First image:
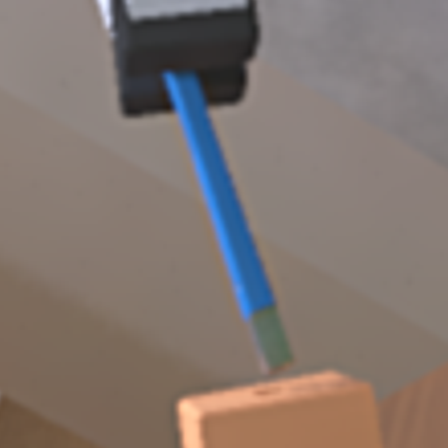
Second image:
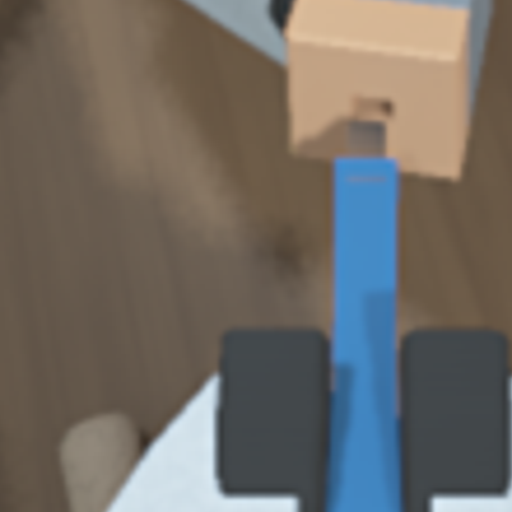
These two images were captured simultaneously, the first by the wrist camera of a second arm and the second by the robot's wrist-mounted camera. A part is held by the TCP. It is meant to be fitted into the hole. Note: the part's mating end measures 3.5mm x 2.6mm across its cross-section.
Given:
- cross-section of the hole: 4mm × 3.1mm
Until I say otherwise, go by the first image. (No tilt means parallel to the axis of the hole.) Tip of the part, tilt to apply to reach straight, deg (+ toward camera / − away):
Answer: -10°

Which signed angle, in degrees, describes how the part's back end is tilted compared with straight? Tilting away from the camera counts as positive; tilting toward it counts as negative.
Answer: +10°

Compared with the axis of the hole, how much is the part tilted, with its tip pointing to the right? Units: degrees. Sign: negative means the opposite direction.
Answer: 11

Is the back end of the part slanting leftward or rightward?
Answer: It slants leftward.

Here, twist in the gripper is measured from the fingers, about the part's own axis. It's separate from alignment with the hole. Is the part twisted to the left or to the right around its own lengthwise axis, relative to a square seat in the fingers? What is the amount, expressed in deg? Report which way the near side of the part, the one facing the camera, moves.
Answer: Can't tell exactly from this view: somewhere between 24° left and 5° right. I'd look again from closer, or from another side.

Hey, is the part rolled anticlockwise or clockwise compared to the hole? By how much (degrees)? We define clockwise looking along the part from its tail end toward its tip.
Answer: Can't tell exactly from this view: somewhere between 21° clockwise and 9° anticlockwise. I'd look again from closer, or from another side.
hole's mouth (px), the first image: [270, 391]
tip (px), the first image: [280, 369]
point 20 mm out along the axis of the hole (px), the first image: [239, 173]
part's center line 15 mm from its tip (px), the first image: [227, 215]
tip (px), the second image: [366, 132]
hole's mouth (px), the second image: [372, 109]
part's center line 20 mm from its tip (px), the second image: [365, 288]
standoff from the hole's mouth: 1.8 mm
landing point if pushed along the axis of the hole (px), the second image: [370, 118]
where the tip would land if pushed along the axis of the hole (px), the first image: [282, 389]
